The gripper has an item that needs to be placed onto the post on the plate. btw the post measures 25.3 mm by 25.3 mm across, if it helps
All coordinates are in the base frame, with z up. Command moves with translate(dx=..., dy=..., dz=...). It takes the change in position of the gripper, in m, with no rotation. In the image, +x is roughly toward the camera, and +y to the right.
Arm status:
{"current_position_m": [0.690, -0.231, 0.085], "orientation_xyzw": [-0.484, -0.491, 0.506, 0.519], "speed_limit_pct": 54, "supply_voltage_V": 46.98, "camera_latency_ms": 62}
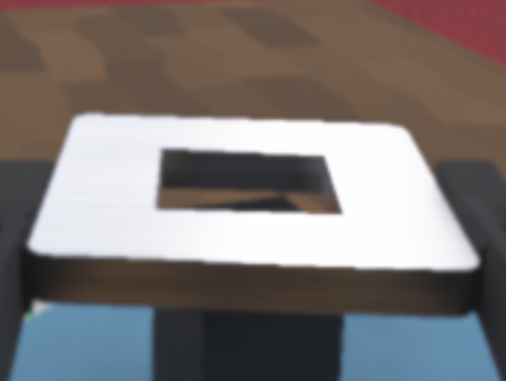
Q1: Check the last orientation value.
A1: [-0.484, -0.491, 0.506, 0.519]
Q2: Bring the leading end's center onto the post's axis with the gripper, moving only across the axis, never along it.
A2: translate(dx=0.001, dy=0.001, dz=0.000)
